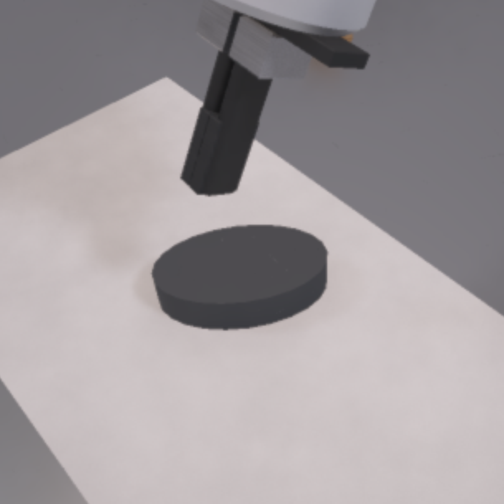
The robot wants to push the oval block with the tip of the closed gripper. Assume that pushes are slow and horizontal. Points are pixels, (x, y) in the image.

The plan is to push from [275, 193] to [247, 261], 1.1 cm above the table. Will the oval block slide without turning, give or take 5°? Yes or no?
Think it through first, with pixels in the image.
In the image, it goes mostly down.
The center of mass is at [242, 275].
The push's line passes through the center of mass.
Pushing down, through the center of mass, slides it with almost no turn.
Answer: Yes
